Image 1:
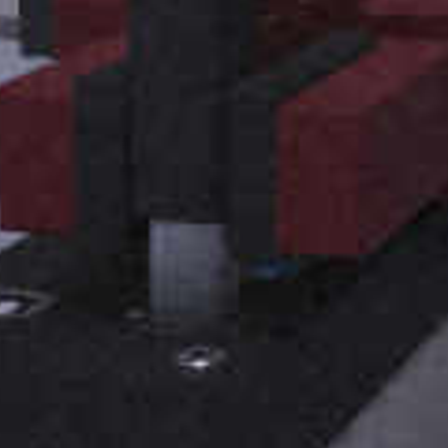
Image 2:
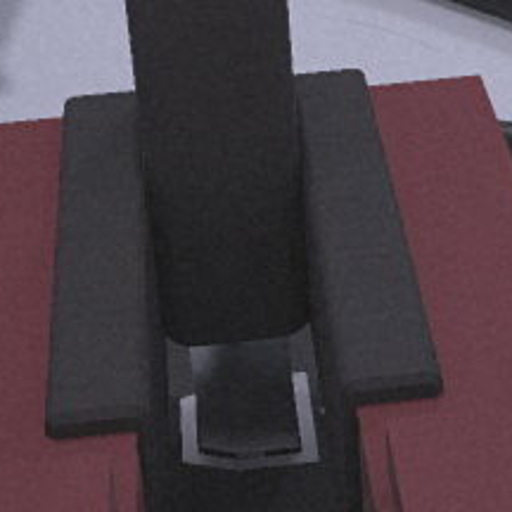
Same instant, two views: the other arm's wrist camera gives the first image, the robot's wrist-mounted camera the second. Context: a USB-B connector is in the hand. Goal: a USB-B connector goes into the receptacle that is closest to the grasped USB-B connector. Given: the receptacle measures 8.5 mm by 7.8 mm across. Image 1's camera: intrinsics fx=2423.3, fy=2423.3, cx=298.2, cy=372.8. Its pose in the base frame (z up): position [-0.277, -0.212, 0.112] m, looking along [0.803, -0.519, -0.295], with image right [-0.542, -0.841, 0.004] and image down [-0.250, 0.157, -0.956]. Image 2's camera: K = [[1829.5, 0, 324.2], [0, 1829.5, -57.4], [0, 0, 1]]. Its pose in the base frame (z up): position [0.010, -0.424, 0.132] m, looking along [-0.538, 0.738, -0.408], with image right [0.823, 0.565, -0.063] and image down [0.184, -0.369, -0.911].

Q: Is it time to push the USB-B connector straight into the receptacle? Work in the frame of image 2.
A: Yes. It's lined up and straight, so slide it straight in.
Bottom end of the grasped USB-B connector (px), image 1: (198, 319)
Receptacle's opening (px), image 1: (198, 320)
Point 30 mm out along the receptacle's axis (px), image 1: (195, 38)
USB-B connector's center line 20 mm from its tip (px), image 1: (195, 133)
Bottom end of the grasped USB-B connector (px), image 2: (246, 420)
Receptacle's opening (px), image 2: (247, 422)
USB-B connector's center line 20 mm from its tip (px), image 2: (225, 198)
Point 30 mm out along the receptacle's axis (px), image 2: (213, 79)
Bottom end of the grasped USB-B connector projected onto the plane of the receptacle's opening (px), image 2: (246, 422)
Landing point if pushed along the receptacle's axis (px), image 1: (198, 320)
